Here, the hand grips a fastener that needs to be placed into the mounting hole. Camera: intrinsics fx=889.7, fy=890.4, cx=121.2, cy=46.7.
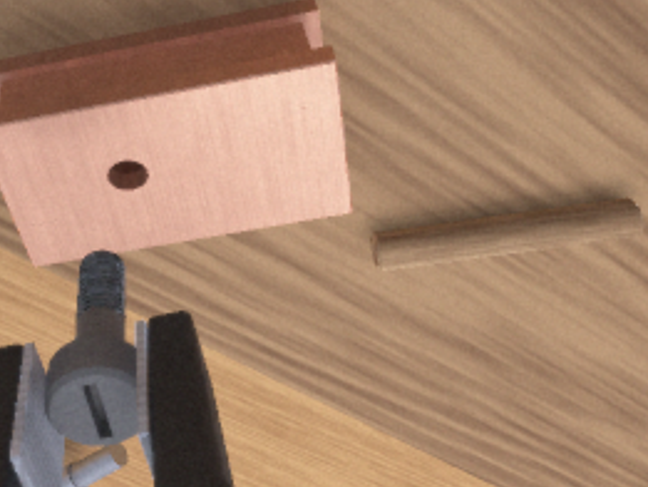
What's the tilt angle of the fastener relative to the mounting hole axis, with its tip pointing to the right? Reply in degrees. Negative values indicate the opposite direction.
+1
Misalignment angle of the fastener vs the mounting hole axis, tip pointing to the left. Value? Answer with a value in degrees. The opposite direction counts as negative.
-1
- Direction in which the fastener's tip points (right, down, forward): [0.00, -0.43, 0.90]
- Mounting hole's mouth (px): (127, 175)
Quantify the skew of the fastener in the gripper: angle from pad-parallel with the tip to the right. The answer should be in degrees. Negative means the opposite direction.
0
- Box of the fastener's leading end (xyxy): [80, 249, 124, 285]
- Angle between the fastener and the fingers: 0°
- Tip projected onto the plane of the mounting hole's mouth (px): (101, 149)
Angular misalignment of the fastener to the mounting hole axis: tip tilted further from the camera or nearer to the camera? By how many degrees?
10° further
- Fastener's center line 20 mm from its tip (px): (99, 354)
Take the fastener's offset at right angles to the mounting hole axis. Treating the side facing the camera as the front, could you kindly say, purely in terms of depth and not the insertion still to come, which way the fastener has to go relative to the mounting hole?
Toward the back
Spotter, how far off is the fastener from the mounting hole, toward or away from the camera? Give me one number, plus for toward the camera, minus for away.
+7.2 mm
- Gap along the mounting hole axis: 29.6 mm
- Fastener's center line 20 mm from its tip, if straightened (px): (102, 370)
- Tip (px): (102, 267)
